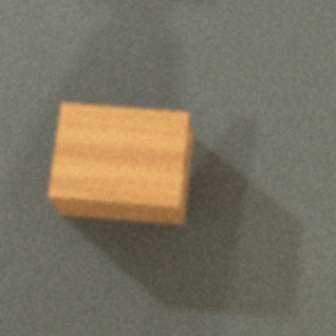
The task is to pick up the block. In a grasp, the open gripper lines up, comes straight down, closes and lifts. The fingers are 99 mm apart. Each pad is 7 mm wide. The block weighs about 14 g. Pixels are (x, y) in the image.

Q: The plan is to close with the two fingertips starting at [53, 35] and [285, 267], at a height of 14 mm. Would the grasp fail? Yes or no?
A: Yes
